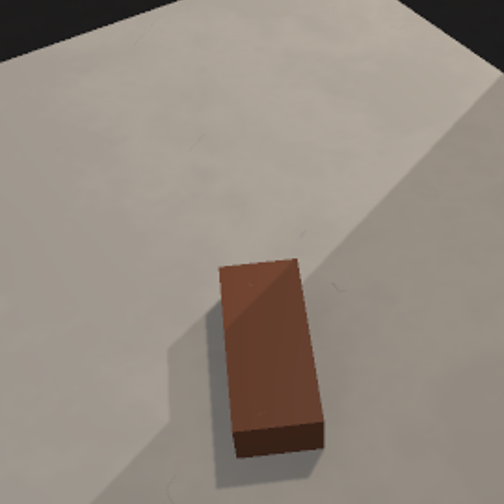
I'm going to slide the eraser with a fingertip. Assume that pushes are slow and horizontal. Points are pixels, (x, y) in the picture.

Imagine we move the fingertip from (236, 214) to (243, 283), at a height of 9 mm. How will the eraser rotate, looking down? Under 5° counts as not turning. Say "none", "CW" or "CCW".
none
